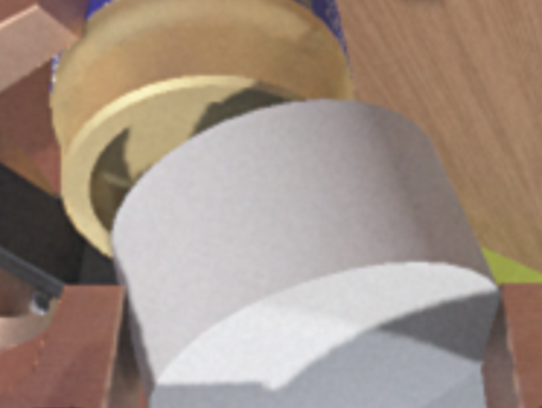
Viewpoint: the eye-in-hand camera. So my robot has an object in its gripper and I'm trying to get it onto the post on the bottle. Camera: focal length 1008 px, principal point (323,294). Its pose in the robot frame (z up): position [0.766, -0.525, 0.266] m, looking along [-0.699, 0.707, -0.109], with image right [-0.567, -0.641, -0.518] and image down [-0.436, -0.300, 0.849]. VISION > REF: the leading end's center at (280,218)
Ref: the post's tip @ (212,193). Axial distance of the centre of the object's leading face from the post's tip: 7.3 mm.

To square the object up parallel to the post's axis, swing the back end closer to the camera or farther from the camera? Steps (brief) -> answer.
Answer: If it were straight, the object would be seen about 49° from end-on
It's seen about 55° from end-on
Its back end leans 55 - 49 = 6° farther from the camera, so its leading end points closer to the camera
So: closer
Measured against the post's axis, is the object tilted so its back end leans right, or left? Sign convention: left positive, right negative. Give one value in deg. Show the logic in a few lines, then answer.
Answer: Leading end at (280,218)
20 mm back along its center line: (315,322)
If it were straight, that would be at (292,319)
The difference has a component of 22.9 px right
At about 6.65 px/mm, that's 22.9 / 6.65 = 3.4 mm
Its back end leans asin(3.4 / 20) = 10° that way, so its leading end points left
So: -10
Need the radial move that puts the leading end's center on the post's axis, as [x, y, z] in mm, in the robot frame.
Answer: [5.7, 6.1, 6.6]
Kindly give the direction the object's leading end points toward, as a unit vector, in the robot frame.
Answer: [0.17, 0.78, -0.60]
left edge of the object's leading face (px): (113,258)
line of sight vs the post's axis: 47°
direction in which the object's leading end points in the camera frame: [-0.29, -0.82, 0.49]
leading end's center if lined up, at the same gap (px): (214,226)
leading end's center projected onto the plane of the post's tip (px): (276,185)
